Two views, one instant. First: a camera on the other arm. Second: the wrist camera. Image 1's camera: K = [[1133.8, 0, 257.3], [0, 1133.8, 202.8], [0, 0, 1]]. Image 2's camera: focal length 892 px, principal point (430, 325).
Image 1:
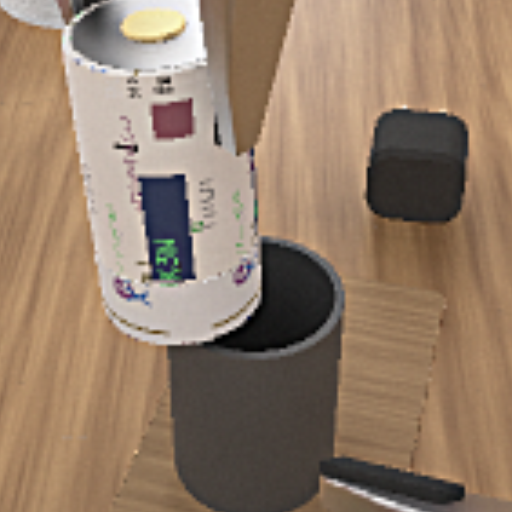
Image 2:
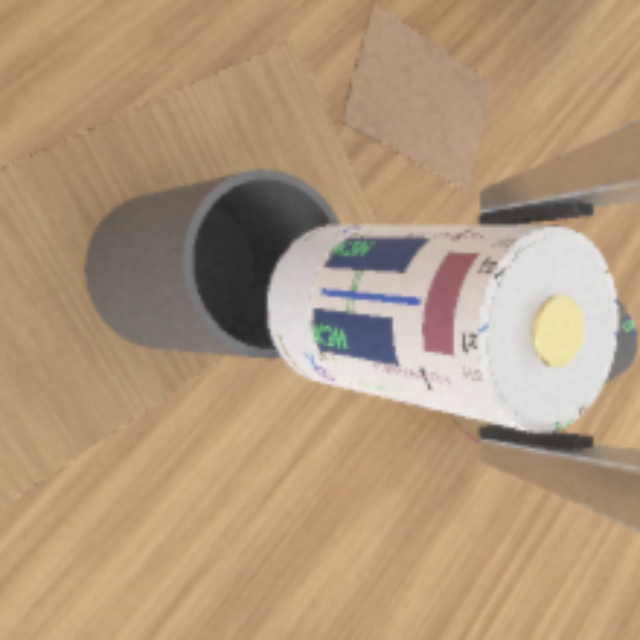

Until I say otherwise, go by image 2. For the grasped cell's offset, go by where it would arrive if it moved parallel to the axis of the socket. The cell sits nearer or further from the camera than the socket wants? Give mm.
Further, 12.7 mm.

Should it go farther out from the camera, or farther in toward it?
Farther in toward the camera, 12.7 mm.

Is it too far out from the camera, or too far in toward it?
Too far out from the camera, 12.7 mm.

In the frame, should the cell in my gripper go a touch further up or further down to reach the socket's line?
up

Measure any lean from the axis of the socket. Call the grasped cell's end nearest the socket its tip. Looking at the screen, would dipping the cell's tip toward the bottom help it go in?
Yes

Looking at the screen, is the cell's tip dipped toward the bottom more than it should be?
No
